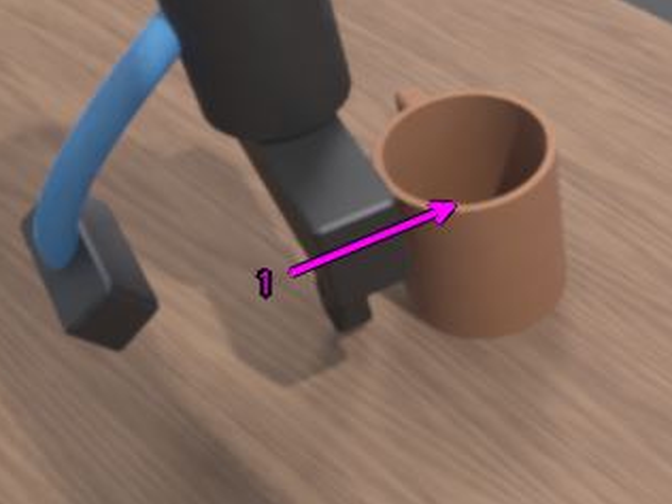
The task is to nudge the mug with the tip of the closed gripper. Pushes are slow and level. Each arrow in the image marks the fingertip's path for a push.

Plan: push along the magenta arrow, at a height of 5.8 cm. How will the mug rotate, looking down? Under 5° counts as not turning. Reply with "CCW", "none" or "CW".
CCW

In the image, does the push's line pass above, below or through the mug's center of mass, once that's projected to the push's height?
Below it

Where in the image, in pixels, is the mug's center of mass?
(472, 218)

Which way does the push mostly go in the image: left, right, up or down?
right

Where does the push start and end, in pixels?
From (292, 272) to (451, 206)
